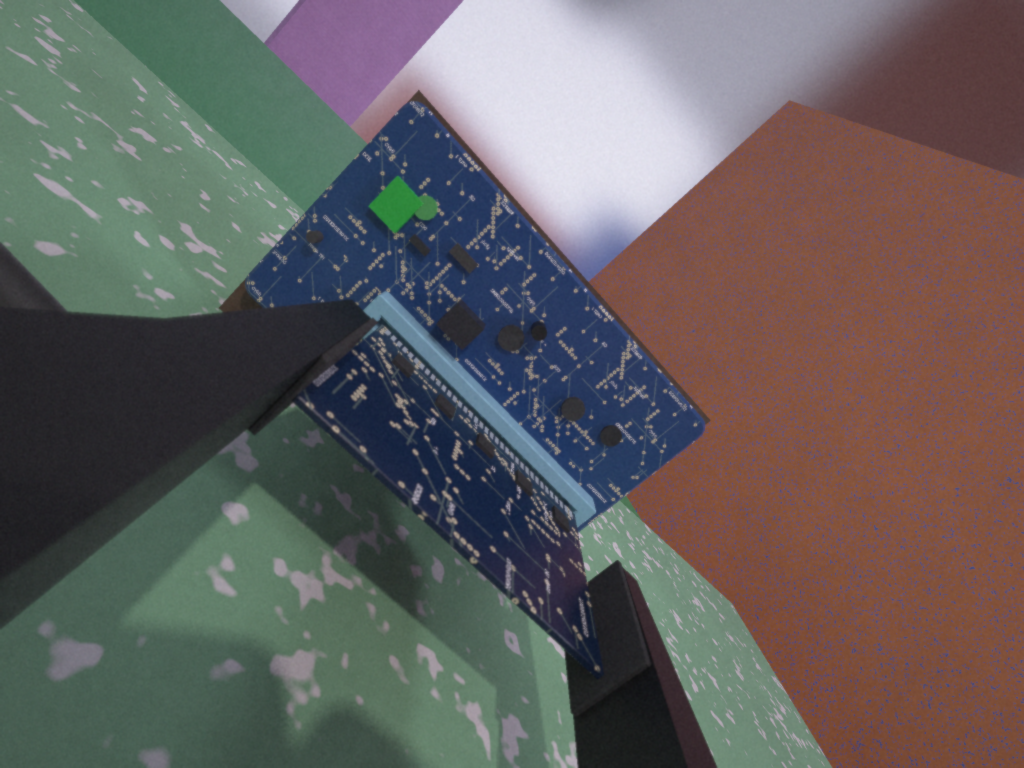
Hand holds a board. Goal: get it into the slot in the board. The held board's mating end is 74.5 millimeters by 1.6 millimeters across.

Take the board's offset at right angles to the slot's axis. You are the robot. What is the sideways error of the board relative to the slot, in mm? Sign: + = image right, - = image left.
+0.7 mm
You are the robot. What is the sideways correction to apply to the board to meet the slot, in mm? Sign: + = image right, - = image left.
-0.7 mm
